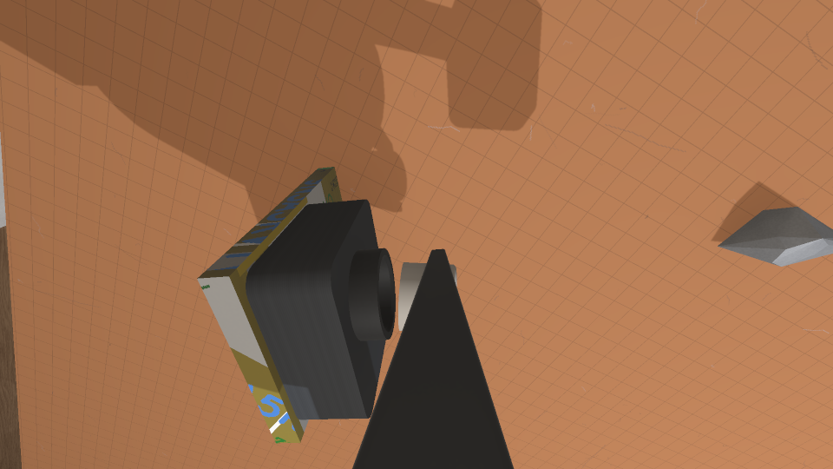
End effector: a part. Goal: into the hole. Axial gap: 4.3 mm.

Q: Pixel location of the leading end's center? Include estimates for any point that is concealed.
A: (402, 295)
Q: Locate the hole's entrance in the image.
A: (387, 292)
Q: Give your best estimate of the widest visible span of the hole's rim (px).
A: 71 px
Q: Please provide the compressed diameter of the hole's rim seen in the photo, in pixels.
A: 14 px
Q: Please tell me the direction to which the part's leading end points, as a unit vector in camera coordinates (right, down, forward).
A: [-1.00, -0.04, 0.06]
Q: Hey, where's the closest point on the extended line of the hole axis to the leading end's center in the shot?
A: (400, 292)
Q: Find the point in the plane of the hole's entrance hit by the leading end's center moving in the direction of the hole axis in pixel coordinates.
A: (389, 296)
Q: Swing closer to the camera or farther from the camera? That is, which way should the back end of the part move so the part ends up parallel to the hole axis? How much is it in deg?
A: closer, 4°
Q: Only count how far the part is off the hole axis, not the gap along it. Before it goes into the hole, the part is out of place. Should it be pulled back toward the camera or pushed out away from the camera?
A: Pulled back
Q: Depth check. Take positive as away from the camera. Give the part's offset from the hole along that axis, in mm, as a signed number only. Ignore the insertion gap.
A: +3
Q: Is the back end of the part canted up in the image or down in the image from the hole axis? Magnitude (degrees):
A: down, 6°
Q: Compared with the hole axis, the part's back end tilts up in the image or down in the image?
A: down
